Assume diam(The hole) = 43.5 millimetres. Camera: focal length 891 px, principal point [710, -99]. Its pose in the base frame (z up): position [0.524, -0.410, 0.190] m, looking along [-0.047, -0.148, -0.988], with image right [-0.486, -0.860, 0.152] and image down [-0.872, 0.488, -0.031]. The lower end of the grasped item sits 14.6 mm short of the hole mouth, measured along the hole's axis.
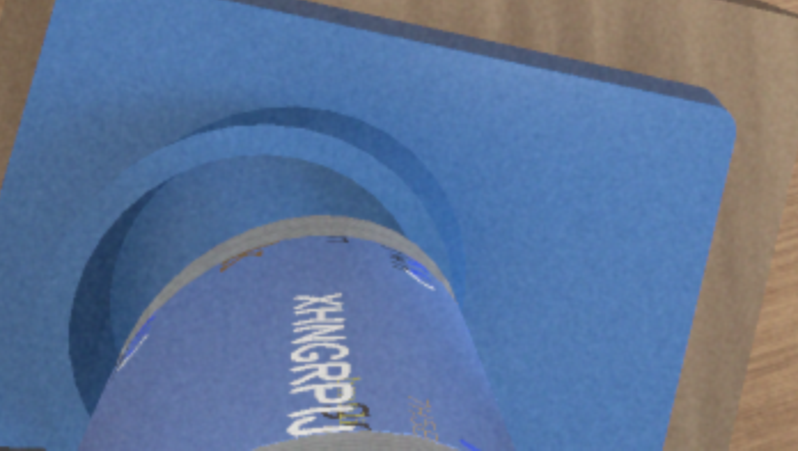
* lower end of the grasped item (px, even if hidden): [299, 370]
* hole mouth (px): [252, 323]
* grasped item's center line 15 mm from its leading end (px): [297, 438]
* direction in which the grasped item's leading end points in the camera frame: [-0.41, 0.03, 0.91]
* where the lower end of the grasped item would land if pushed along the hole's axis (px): [332, 316]
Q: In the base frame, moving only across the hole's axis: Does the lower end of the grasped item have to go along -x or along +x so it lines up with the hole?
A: +x
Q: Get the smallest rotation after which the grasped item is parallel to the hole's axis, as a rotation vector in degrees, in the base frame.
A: [-13, 8, 0]
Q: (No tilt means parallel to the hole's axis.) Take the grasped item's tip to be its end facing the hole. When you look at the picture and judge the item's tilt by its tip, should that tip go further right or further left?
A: The tip should go further right.
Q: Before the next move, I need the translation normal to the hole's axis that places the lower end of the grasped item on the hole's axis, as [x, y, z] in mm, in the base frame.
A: [4.8, 8.8, 0.0]
